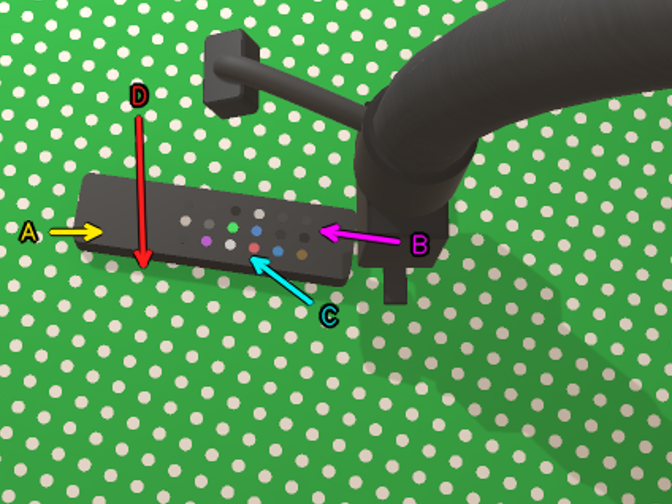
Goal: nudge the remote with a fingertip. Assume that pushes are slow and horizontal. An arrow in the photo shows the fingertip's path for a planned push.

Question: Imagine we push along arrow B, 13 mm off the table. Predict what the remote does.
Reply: It slides along with almost no turn.
